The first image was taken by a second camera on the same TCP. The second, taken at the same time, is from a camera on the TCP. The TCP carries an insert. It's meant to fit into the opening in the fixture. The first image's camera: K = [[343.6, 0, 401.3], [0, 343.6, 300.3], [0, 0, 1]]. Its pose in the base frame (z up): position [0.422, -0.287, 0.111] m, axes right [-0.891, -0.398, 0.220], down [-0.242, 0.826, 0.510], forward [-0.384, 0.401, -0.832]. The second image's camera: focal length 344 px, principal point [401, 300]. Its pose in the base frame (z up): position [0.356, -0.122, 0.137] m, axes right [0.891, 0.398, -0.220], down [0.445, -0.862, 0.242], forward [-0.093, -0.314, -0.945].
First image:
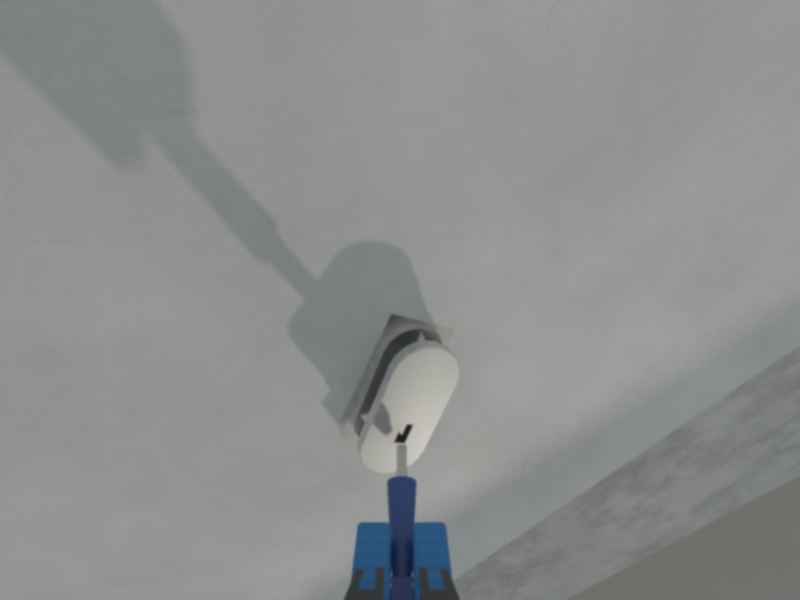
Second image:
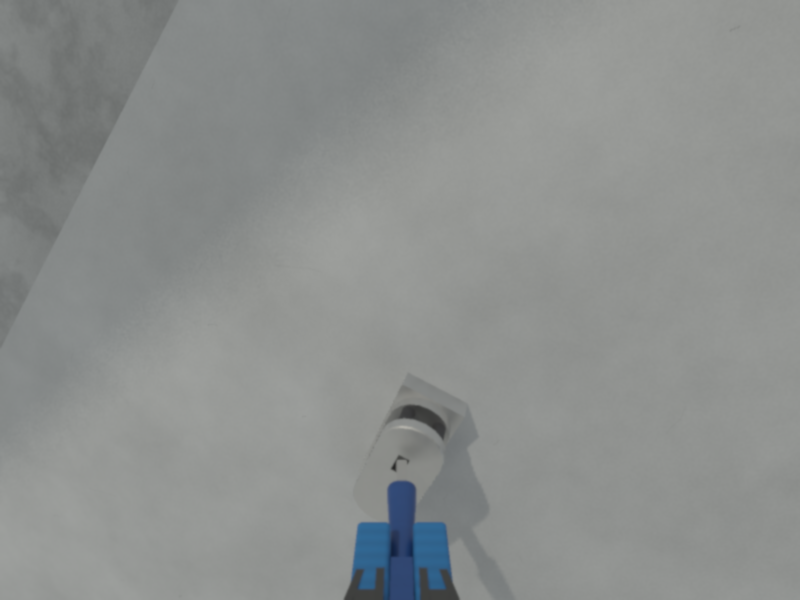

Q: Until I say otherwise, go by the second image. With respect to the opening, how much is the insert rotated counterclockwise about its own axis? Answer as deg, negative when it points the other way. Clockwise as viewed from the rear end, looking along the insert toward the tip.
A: 23

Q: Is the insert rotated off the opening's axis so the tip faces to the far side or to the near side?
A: far side

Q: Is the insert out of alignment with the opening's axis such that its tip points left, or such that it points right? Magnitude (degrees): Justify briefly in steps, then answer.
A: Tip at [401, 467]
30 mm back along its center line: [401, 555]
If it were straight, that would be at [368, 563]
The difference has a component of 28.5 px right
At about 4.21 px/mm, that's 28.5 / 4.21 = 6.8 mm
Its rear end leans asin(6.8 / 30) = 13° that way, so its tip points left
Final answer: 13° left

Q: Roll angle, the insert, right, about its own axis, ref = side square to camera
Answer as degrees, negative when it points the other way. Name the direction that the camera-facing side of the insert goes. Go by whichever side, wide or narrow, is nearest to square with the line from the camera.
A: 0

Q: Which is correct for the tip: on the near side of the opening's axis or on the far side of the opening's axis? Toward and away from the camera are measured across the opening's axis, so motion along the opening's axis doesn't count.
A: near side

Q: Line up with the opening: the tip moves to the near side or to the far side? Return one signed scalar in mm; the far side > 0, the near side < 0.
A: 3.3
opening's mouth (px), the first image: [403, 433]
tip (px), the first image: [401, 450]
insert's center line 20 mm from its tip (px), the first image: [401, 517]
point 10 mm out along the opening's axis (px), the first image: [412, 458]
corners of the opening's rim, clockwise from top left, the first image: [402, 423], [413, 424], [404, 443], [393, 442]
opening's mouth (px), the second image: [399, 464]
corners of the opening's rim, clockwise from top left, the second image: [398, 454], [409, 460], [401, 475], [390, 469]
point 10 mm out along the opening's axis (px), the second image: [391, 489]
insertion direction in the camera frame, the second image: [0.27, -0.36, 0.89]
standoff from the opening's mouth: 3.6 mm
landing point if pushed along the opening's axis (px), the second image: [404, 459]
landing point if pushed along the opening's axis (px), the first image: [398, 441]
